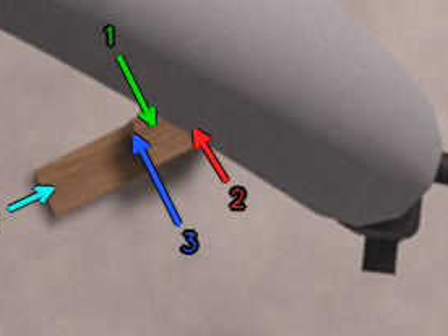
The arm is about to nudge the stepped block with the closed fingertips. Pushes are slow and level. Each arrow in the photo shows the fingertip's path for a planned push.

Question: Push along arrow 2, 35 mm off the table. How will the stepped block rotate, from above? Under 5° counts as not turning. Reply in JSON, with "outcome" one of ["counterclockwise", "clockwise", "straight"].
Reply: {"outcome": "counterclockwise"}
